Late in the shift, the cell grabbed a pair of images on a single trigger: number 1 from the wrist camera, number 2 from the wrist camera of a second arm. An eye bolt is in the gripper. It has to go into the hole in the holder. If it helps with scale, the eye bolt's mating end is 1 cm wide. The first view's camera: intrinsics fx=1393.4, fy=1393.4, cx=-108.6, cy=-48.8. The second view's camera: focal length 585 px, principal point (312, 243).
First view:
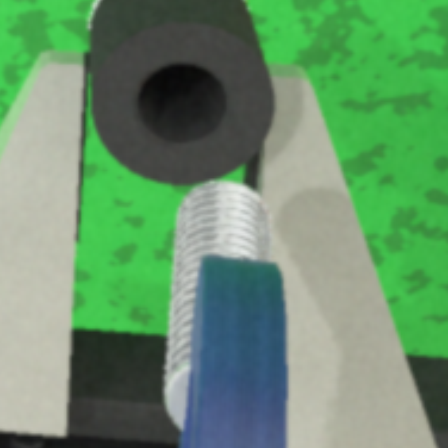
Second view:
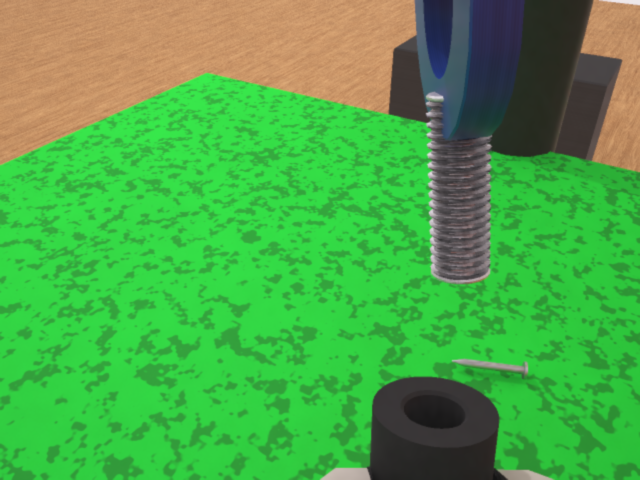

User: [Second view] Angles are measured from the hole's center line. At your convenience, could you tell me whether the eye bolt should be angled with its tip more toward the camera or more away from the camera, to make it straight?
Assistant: Toward
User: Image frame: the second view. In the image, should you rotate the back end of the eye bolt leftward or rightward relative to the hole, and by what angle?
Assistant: Rightward, 5°
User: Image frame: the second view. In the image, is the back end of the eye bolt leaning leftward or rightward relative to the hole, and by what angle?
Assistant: Leftward, 5°
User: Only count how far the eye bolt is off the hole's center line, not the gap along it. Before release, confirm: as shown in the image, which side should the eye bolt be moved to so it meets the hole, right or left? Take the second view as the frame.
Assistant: Left
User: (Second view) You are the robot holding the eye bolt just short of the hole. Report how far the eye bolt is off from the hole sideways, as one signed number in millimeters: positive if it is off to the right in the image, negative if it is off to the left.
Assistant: +2.5 mm
